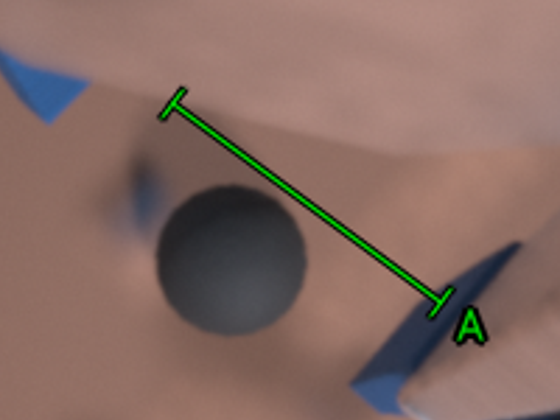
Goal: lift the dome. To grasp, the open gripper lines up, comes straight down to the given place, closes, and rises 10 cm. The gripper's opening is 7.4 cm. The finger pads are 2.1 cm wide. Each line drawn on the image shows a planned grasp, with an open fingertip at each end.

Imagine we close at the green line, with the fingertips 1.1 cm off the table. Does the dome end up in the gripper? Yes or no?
No
